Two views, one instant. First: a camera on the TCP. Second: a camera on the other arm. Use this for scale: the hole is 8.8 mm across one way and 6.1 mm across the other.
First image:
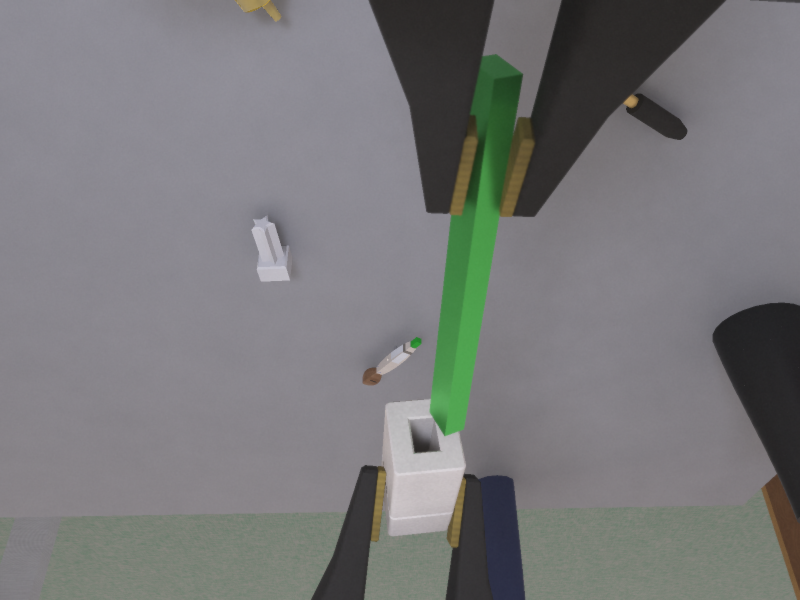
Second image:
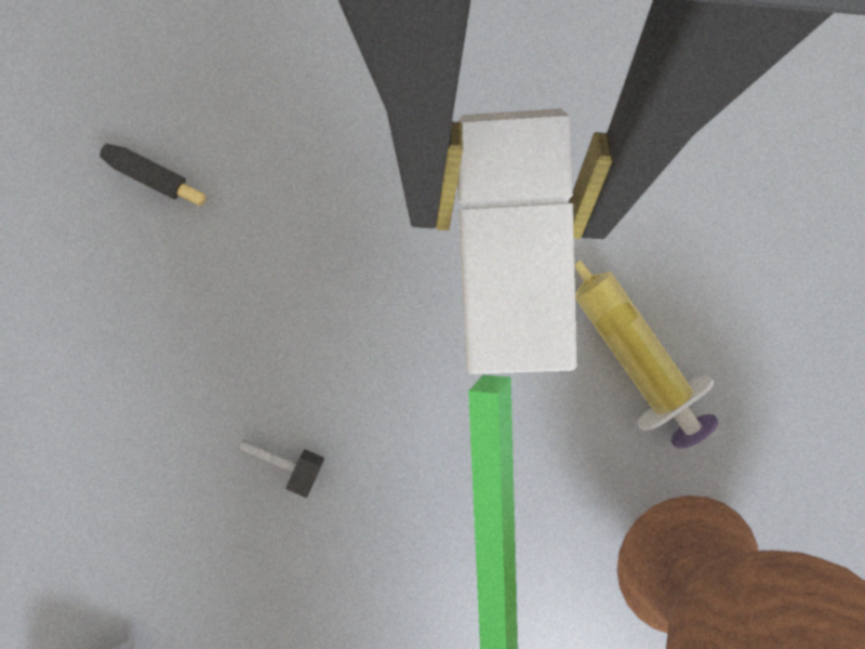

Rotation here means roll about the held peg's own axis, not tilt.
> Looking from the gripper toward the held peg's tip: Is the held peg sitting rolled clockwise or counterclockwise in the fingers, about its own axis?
counterclockwise
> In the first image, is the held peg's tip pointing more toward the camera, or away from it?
away
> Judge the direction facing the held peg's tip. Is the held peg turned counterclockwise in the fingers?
no
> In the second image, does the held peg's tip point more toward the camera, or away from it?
toward
